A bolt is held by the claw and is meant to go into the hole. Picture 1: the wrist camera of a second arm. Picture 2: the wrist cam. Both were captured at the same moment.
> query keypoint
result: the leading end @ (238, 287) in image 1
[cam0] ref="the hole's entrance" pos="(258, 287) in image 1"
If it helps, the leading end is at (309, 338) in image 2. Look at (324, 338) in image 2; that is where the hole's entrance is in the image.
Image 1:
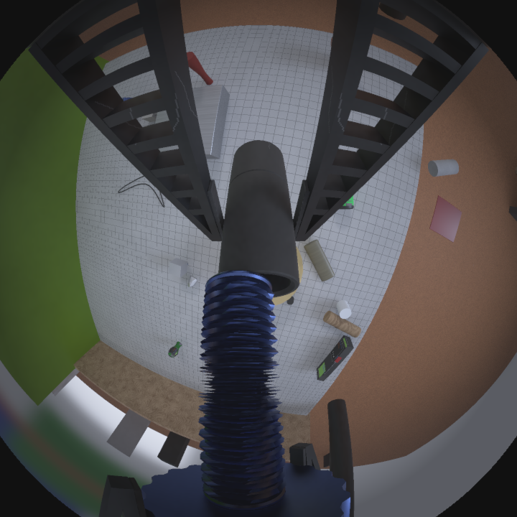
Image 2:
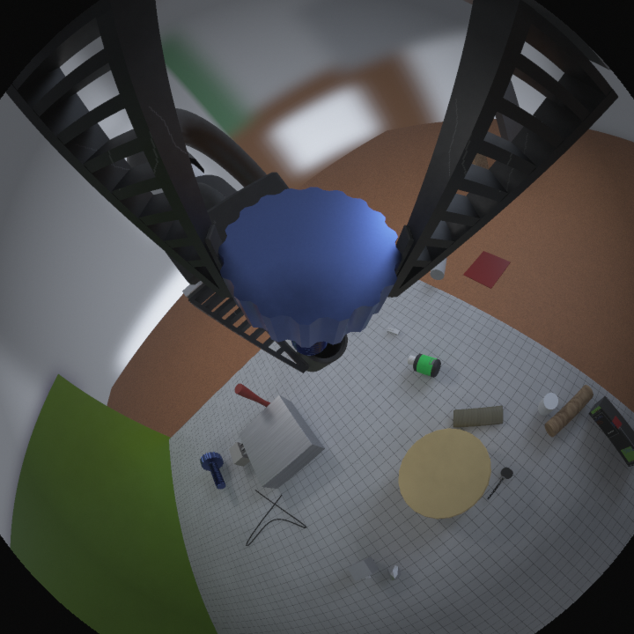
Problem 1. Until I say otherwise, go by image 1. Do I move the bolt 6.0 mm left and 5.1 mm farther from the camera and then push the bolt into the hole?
Not yet. That move goes the wrong way. Swing the bolt's rear end 9.4 degrees farther from the camera, pivoting on its leading end. Shift the bolt 6.0 mm right and 5.1 mm farther from the camera. Then slide it straight in.
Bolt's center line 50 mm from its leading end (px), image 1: (242, 468)
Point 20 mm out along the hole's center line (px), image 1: (258, 351)
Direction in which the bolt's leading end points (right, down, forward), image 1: [-0.04, -0.80, 0.60]
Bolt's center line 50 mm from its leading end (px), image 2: (309, 286)
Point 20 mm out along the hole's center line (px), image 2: (330, 329)
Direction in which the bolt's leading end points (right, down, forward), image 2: [-0.03, 0.43, 0.90]
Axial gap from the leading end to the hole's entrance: 1.7 mm
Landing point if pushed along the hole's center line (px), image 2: (309, 339)
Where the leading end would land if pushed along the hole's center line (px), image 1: (239, 281)
